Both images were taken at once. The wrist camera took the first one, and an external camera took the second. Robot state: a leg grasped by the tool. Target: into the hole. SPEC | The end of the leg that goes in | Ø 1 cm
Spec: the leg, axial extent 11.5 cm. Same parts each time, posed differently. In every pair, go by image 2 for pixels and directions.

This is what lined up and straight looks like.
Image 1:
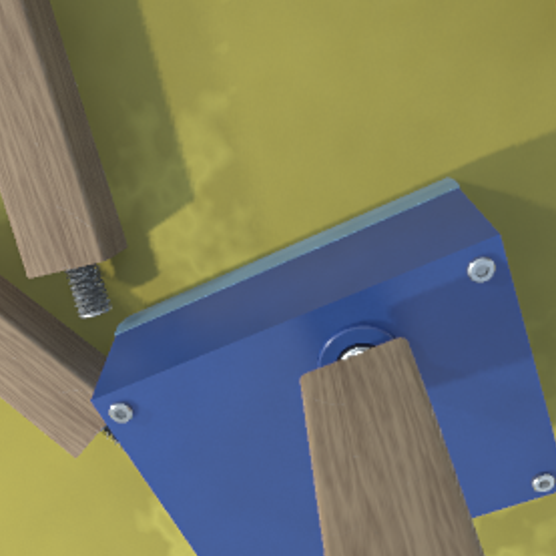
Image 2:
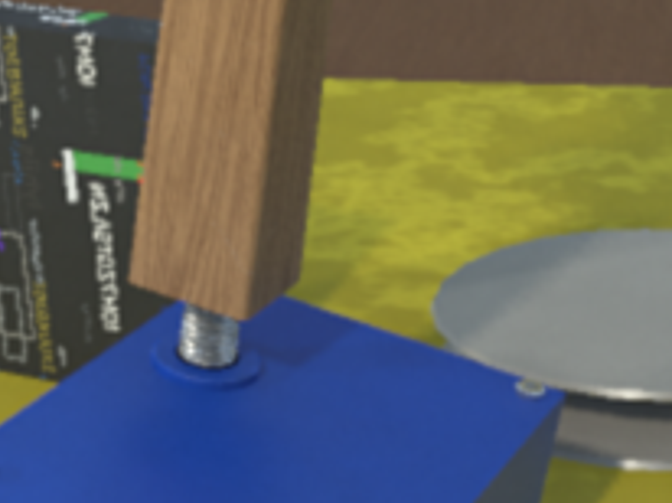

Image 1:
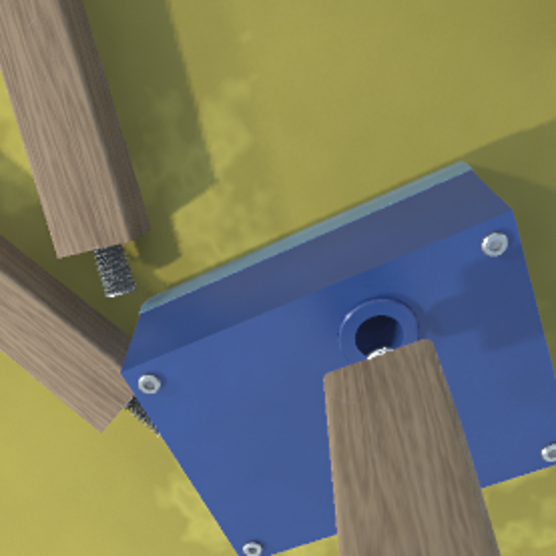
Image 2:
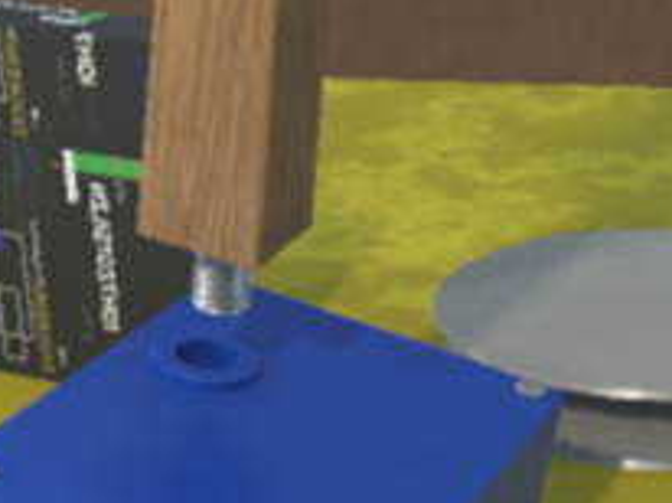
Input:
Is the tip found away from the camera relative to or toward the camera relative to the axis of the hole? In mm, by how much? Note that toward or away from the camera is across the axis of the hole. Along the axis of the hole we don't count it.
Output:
toward, 1 mm
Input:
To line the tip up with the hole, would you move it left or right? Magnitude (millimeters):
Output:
left, 1 mm
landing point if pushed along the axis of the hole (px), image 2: (213, 359)
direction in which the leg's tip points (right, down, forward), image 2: [-0.16, 0.82, 0.55]
